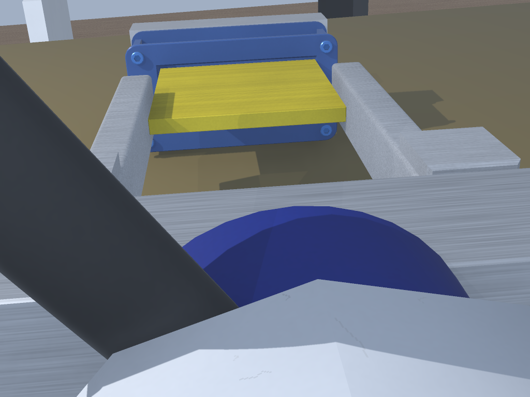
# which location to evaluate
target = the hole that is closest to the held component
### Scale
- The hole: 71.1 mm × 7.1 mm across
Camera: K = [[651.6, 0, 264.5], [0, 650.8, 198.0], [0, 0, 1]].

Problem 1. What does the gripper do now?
It's lined up and straight, so slide it straight in.
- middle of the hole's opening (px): (237, 69)
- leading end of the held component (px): (238, 69)
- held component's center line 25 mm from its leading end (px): (241, 84)
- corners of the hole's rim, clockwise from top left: (157, 66), (315, 57), (315, 72), (159, 82)
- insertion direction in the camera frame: [-0.09, -0.43, 0.90]
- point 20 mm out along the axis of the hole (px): (239, 81)
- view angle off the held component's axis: 14 deg
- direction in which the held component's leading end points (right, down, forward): [-0.08, -0.43, 0.90]
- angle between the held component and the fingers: 0 deg
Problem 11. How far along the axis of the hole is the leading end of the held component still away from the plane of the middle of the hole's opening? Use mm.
Unclear from nearly end-on: about 0 to 27 mm. A side view would settle it.
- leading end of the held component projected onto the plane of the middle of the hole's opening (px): (238, 69)
